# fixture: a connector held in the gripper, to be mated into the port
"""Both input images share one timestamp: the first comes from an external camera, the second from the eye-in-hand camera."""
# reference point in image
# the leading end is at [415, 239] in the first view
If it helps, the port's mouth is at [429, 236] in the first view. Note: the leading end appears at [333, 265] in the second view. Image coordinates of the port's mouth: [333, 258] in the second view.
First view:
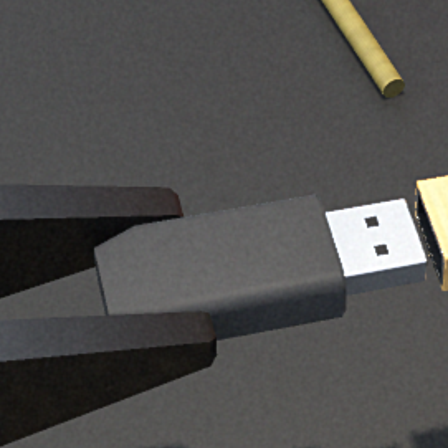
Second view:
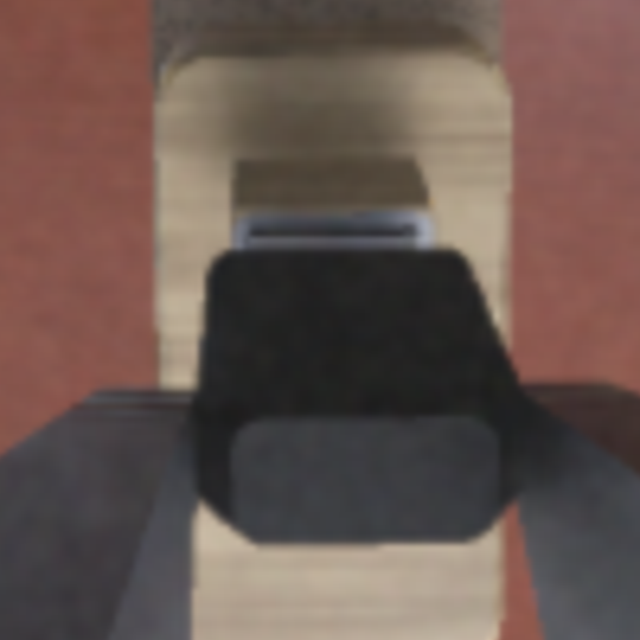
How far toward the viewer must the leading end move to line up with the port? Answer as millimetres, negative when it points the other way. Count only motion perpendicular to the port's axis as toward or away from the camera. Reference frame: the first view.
-0.1
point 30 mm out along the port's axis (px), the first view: [219, 274]
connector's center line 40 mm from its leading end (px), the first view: [131, 291]
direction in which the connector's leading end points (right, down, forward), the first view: [0.96, -0.17, 0.23]
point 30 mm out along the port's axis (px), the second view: [351, 386]
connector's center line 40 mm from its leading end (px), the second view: [361, 457]
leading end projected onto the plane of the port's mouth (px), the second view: [332, 258]
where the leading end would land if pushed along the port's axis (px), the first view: [430, 236]
